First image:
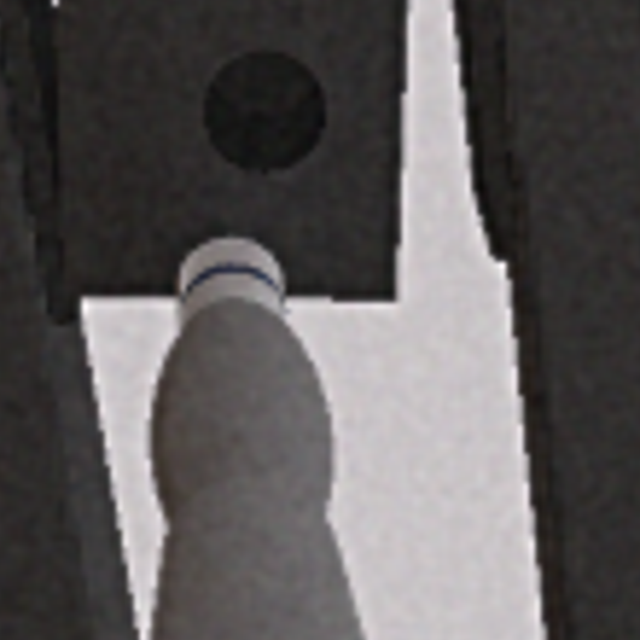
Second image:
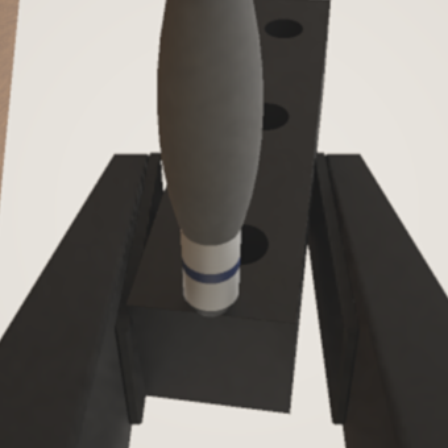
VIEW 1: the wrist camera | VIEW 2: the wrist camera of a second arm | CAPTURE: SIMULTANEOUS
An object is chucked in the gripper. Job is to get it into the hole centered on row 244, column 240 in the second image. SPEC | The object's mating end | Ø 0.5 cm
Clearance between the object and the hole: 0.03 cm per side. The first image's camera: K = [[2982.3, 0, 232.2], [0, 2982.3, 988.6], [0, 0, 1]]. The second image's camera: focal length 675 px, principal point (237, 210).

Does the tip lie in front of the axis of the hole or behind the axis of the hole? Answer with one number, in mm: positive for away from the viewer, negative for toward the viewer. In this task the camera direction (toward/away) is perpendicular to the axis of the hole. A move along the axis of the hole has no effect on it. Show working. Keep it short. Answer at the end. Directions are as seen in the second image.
The second image: tip at (211, 301), hole at (240, 244)
The first image: tip at (229, 278), hole at (264, 112)
Let g be the gap along the axis, d the offset away from the second image's camera, and s the offset to the right in the second image
s ≈ -3.1 mm
In the second image it looks -5.3 mm out along the axis: 0.68 g + 0.73 d + 0.02 s = -5.3
In the first image it looks 7.5 mm out along the axis: 0.32 g - 0.93 d - 0.18 s = 7.5
Solving: g = 0.2 mm, d = -7.4 mm
So: -7.4
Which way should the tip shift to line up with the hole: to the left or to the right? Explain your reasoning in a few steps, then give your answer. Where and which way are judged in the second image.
Tip at (211, 301), hole at (240, 244)
Gap along the axis ≈ 0.3 mm
Pushed straight in, it lands at (211, 303)
Its miss has a component of 31.9 px to the left
Scale that way ≈ 10.35 px/mm
Offset = 31.9 / 10.35 = 3.1 mm
So: Right
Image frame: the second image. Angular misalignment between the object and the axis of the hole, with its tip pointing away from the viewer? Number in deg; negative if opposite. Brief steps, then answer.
Tip at (211, 301)
20 mm back along its center line: (210, 120)
If it were straight, that would be at (198, 127)
The difference has a component of 6.8 px away from the viewer
At about 8.31 px/mm, that's 6.8 / 8.31 = 0.8 mm
Its back end leans asin(0.8 / 20) = 2° that way, so its tip points toward the viewer
So: -2
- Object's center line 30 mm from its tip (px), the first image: (248, 538)
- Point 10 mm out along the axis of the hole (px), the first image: (264, 190)
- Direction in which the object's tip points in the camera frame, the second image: [-0.02, 0.75, 0.66]
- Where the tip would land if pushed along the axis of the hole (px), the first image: (229, 276)
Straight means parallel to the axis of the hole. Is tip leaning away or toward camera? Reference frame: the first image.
away
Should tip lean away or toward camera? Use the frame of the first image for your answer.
toward
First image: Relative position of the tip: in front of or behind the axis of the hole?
Behind
